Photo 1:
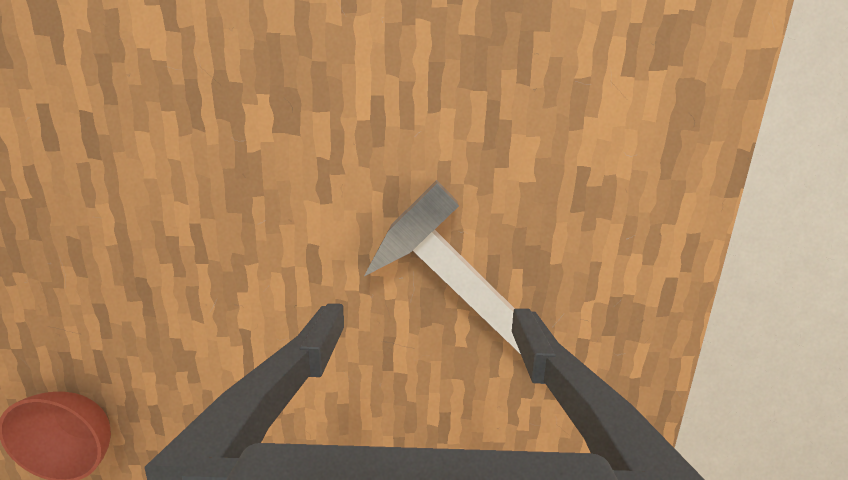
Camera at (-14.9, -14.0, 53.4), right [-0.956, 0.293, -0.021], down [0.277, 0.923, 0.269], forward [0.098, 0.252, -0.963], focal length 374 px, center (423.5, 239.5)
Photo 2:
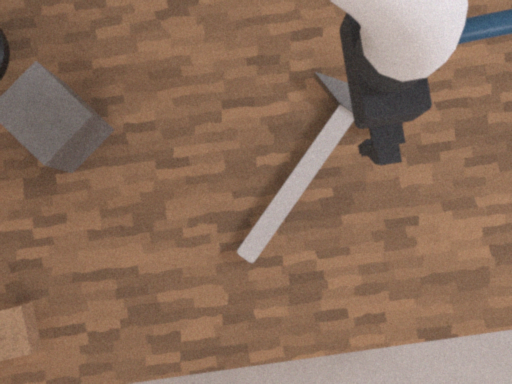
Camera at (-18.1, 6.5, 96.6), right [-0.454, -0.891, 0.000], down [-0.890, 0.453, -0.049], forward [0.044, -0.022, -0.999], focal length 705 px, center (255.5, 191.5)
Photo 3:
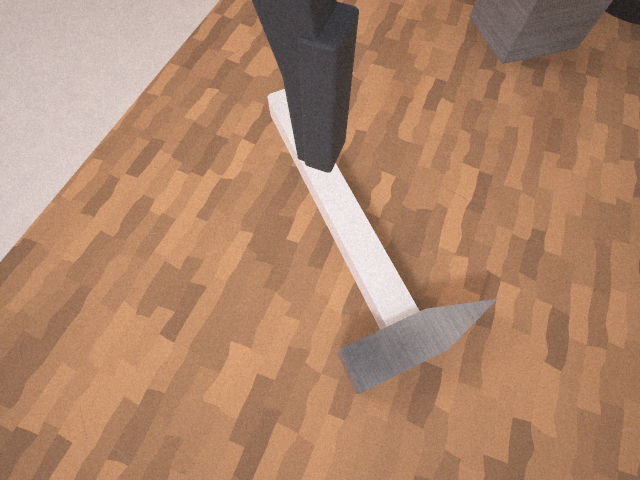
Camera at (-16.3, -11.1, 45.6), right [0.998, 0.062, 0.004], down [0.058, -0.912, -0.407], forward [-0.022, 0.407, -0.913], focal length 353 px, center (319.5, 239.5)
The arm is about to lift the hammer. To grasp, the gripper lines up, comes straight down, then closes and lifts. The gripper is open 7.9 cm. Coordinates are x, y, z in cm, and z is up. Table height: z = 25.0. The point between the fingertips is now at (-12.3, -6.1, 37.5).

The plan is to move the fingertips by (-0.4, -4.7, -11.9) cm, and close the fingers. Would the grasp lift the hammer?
No

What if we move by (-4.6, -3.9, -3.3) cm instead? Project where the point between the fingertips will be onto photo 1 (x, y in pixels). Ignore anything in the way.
(492, 198)

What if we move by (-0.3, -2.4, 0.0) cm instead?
(417, 270)

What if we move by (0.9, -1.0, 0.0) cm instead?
(403, 303)

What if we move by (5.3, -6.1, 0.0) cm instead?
(273, 228)
